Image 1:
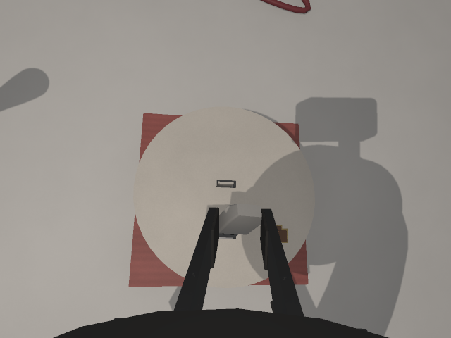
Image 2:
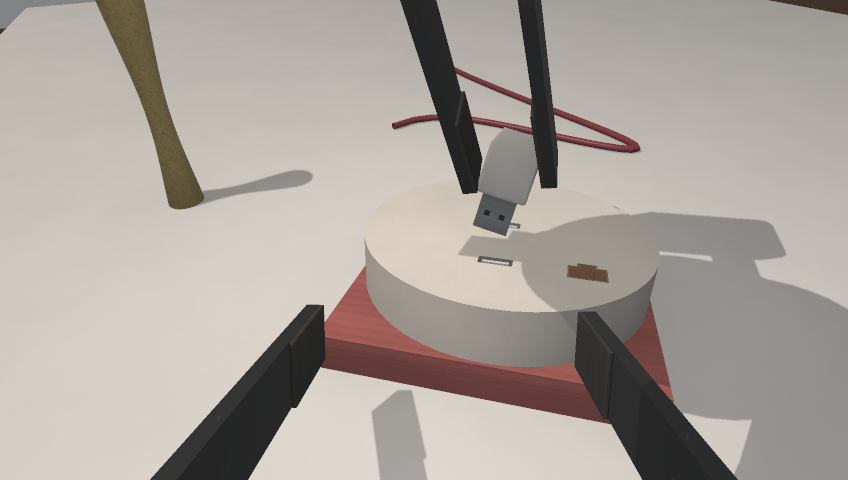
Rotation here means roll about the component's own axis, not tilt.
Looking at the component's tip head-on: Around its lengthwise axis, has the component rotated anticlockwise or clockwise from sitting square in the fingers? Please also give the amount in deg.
7° clockwise
